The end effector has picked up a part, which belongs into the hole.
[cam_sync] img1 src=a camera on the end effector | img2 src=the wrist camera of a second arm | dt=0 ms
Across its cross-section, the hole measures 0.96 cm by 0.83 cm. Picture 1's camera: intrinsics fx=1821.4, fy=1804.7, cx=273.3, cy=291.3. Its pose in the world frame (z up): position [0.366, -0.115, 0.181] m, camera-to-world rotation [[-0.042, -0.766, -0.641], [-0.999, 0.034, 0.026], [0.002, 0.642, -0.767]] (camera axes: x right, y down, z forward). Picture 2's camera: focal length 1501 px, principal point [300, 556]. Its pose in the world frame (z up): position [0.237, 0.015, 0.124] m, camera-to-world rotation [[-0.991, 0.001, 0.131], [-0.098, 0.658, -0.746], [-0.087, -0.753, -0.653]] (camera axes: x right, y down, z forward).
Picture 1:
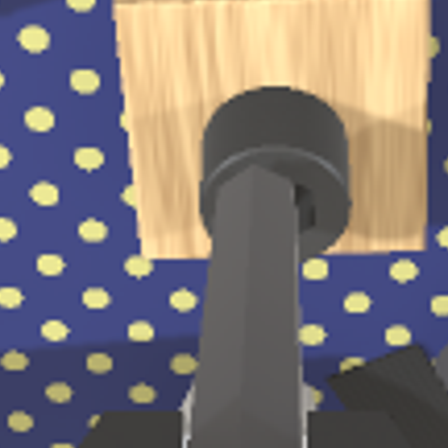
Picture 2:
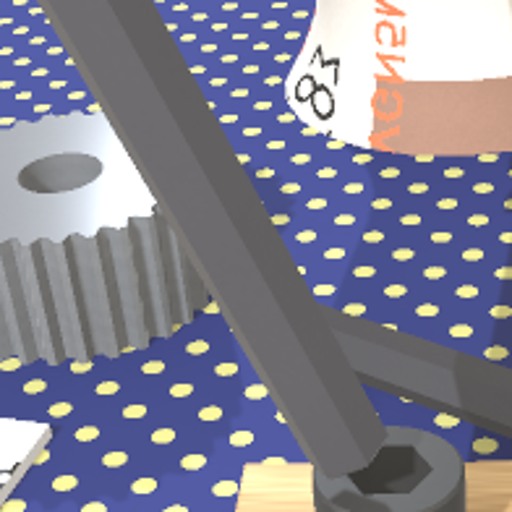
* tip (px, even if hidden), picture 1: [257, 203]
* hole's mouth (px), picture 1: [275, 210]
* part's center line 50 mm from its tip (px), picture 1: [250, 376]
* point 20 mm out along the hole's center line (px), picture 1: [275, 332]
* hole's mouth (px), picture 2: [387, 469]
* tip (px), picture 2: [351, 453]
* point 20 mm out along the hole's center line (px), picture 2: [377, 307]
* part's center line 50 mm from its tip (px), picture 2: [104, 18]
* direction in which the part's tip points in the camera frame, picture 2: [0.44, 0.71, 0.55]
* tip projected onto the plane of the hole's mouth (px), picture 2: [353, 479]
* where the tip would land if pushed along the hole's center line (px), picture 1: [257, 184]

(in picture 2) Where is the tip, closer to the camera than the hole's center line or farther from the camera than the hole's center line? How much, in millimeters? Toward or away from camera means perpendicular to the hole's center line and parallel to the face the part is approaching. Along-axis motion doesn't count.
closer, 1.3 mm

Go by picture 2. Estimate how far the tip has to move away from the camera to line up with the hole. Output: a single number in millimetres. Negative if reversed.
1.3

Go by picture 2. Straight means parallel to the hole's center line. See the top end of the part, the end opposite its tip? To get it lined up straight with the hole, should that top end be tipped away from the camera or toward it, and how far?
Toward the camera, 3 degrees.

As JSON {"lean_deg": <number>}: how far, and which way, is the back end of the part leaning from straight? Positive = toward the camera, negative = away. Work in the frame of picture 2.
{"lean_deg": -3}

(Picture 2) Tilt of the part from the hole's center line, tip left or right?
right

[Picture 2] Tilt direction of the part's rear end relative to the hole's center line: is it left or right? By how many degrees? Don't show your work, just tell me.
left, 21°

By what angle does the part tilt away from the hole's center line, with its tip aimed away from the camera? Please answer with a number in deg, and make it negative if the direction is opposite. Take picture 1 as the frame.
21
